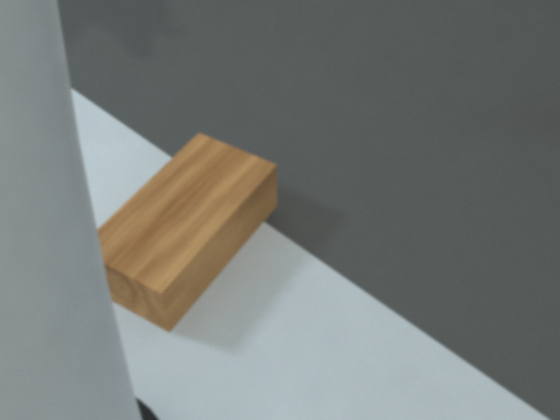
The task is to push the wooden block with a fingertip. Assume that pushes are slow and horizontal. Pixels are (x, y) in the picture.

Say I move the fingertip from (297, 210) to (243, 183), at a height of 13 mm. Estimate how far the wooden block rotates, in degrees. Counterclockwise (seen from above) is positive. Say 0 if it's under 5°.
22
